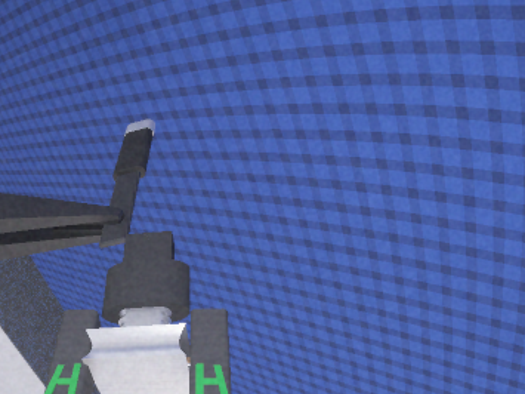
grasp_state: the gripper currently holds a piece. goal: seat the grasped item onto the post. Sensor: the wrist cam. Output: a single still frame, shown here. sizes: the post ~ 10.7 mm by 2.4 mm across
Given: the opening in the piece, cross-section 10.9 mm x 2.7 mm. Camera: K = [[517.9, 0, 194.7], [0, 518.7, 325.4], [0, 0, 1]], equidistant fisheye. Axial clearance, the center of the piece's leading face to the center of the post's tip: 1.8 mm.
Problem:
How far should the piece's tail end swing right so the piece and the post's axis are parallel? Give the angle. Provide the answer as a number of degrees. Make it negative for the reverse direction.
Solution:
-3
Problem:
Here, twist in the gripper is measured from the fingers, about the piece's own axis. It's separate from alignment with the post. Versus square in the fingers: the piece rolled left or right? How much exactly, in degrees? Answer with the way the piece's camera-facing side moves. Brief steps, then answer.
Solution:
Across its leading end, its midline runs from [127, 241] to [173, 237]
Square in the fingers, that would run from [127, 240] to [173, 239]
So it's rolled about 4° left
So: left, 4 deg
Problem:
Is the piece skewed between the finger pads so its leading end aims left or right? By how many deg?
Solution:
0 deg
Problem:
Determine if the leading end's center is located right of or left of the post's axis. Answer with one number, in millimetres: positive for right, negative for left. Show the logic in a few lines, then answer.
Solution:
Leading end at [150, 239], post at [112, 243]
Gap along the axis ≈ 1.8 mm
Pushed straight on, it lands at [150, 236]
Its miss has a component of 36.1 px right
Scale that way ≈ 2.89 px/mm
Offset = 36.1 / 2.89 = 12.5 mm
So: 12.5
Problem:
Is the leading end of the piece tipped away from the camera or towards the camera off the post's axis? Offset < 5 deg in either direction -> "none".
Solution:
towards
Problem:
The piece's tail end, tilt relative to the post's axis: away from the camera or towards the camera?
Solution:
away
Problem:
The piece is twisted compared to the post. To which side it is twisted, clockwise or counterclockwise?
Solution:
Clockwise
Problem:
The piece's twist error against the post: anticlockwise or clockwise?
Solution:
The twist error is clockwise.
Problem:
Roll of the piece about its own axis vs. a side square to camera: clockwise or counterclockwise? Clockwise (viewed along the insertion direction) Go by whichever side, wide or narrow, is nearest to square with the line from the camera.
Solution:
counterclockwise
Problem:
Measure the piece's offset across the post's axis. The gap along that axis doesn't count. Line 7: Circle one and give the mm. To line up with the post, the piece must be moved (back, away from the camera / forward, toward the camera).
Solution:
Back, away from the camera, 6.0 mm
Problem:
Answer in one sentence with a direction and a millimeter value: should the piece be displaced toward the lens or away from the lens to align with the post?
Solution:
It should be displaced 6.0 mm away from the lens.
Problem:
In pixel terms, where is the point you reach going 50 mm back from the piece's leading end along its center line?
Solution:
[142, 369]
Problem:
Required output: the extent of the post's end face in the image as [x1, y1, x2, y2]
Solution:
[99, 239, 125, 248]
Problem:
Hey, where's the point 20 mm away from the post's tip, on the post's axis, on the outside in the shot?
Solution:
[104, 281]
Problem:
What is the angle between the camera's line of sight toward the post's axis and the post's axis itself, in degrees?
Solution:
37 deg
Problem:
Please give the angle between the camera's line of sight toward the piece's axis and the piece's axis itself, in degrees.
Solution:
47 deg
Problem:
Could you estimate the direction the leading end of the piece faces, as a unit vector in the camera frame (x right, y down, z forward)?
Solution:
[0.00, -0.83, 0.55]
